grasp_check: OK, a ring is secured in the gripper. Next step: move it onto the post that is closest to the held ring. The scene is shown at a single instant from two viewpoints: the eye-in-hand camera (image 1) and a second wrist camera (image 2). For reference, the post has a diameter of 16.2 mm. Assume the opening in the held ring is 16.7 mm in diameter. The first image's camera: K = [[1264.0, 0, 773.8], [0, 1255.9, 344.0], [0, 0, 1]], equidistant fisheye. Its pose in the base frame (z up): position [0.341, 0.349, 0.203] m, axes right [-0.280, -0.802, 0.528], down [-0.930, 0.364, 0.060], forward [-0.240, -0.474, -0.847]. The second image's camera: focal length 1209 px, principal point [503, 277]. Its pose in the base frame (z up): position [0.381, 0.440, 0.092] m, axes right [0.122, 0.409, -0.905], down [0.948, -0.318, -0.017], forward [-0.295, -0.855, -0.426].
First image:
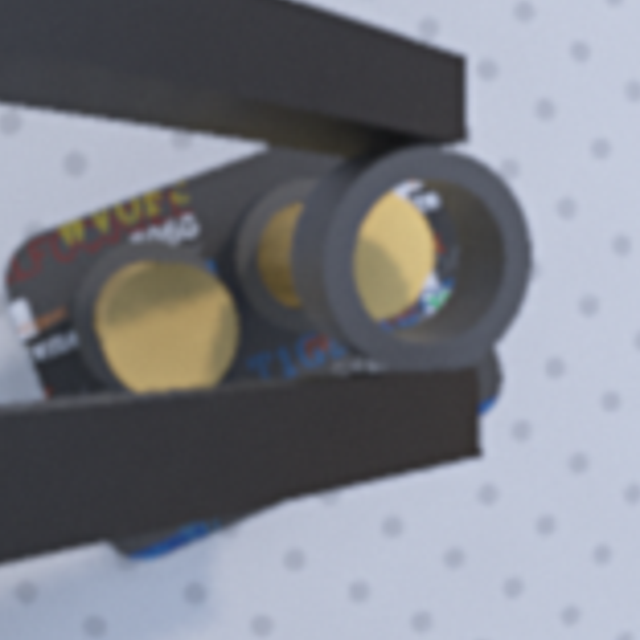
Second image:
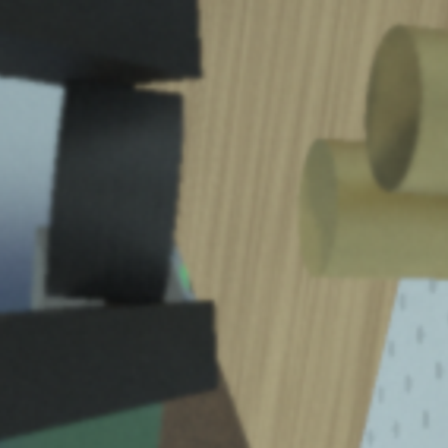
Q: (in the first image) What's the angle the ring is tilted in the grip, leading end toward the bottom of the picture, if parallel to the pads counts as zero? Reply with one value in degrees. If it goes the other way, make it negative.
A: -8

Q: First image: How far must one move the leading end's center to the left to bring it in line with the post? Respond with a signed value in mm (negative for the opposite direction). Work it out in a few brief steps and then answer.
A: Leading end at [389, 254], post at [370, 253]
Gap along the axis ≈ 16.6 mm
Pushed straight on, it lands at [356, 255]
Its miss has a component of 14.2 px to the left
Scale that way ≈ 7.91 px/mm
Offset = 14.2 / 7.91 = 1.8 mm
Answer: -1.8

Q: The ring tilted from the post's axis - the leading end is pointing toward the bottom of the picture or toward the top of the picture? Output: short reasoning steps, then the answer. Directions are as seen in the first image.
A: Leading end at [389, 254]
10 mm back along its center line: [424, 260]
If it were straight, that would be at [414, 253]
The difference has a component of 7.2 px toward the bottom of the picture
At about 9.79 px/mm, that's 7.2 / 9.79 = 0.7 mm
Its tail end leans asin(0.7 / 10) = 4° that way, so its leading end points toward the top of the picture
Answer: up

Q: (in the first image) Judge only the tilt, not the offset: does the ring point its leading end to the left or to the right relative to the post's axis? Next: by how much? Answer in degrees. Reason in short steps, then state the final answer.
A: Leading end at [389, 254]
10 mm back along its center line: [424, 260]
If it were straight, that would be at [414, 253]
The difference has a component of 11.1 px to the right
At about 9.36 px/mm, that's 11.1 / 9.36 = 1.2 mm
Its tail end leans asin(1.2 / 10) = 7° that way, so its leading end points to the left
Answer: left, 7°
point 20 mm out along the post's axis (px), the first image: [413, 252]
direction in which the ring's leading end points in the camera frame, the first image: [-0.62, -0.13, 0.77]
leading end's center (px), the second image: [173, 200]
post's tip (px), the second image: [317, 208]
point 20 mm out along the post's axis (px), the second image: [138, 200]
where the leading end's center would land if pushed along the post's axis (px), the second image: [321, 206]
